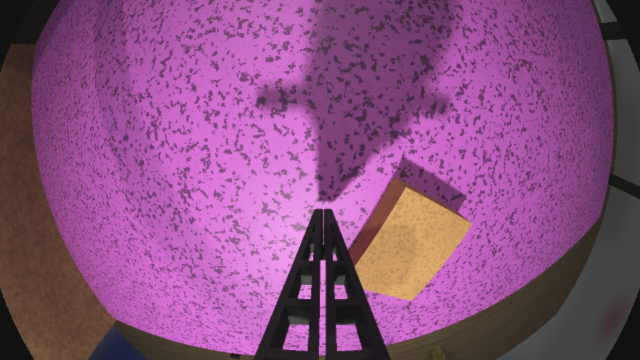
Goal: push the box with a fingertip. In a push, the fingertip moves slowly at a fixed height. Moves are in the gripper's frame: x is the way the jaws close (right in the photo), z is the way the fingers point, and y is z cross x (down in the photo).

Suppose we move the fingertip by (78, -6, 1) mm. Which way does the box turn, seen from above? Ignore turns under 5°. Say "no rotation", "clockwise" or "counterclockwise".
clockwise
